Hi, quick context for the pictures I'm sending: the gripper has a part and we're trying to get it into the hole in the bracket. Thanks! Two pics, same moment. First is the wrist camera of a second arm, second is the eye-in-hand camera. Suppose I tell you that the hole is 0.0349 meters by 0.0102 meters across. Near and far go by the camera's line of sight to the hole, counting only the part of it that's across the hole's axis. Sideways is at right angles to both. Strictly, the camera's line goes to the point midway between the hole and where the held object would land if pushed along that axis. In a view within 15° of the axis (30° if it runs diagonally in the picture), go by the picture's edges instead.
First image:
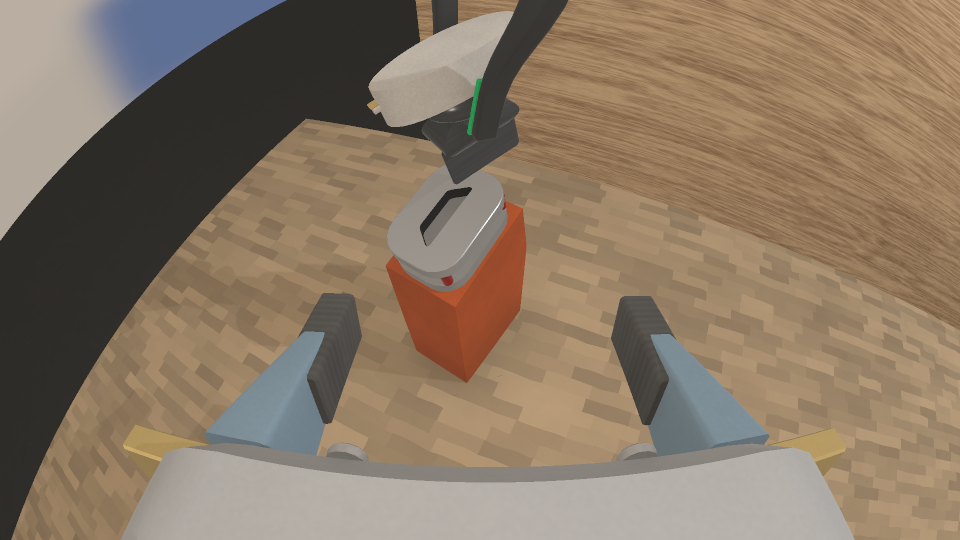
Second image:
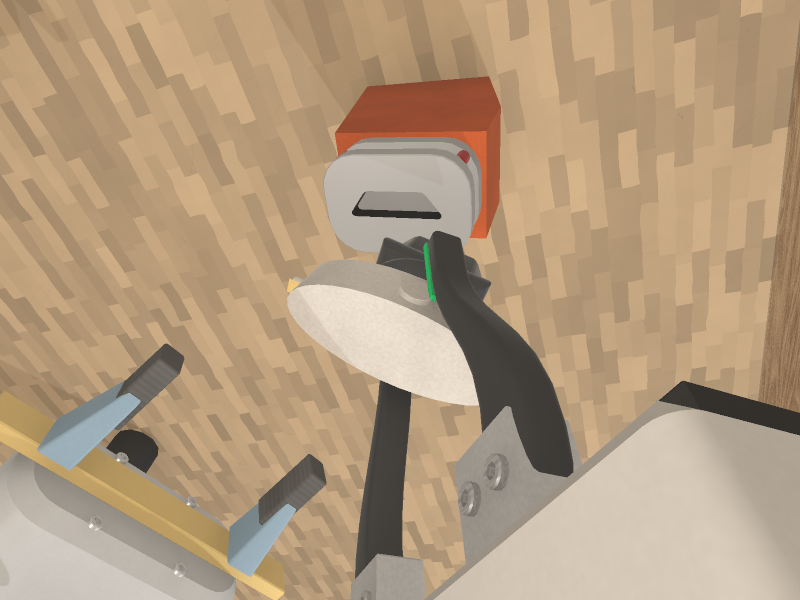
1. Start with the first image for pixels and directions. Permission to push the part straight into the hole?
No. Tilt the part's rear end 3 degrees to the right and 4 degrees toward the viewer, pivoting on its tip. Roll it 22 degrees anticlockwise, as seen from its rear end. Move the part 23.4 mm to the left and 6.9 mm toward the viewer. Then guide it straight in.
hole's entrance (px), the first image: [442, 212]
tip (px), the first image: [482, 158]
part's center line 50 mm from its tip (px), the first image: [450, 59]
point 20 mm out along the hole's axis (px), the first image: [431, 185]
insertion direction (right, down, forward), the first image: [0.15, 0.43, 0.89]
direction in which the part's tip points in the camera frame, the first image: [0.22, 0.48, 0.85]
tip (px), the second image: [443, 258]
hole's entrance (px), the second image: [394, 204]
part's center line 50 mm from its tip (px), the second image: [400, 334]
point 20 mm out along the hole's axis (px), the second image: [376, 228]
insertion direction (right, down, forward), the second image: [0.29, -0.54, 0.79]
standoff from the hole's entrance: 18.6 mm
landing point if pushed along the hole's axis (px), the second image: [454, 233]
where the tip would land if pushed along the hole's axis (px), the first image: [488, 185]
